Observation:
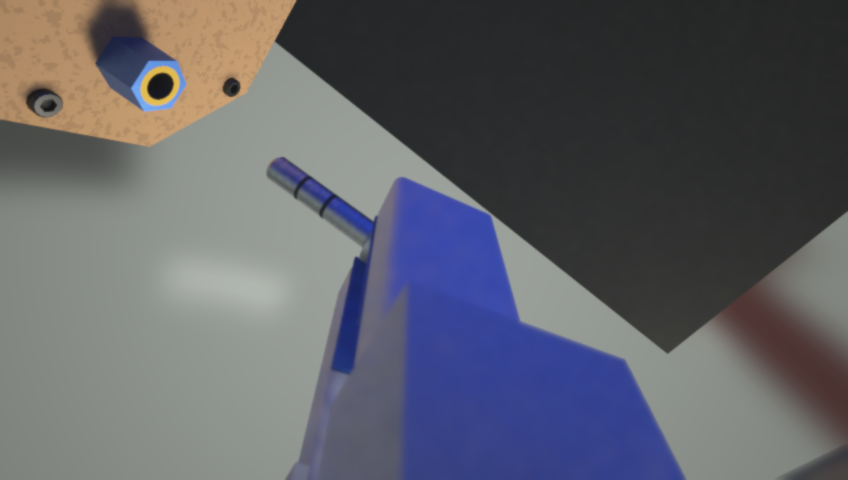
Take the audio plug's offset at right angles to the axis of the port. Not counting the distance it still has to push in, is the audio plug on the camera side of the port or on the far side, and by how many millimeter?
On the far side, 1.1 mm.
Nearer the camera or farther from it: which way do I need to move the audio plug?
Nearer the camera.
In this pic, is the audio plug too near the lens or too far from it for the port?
Too far
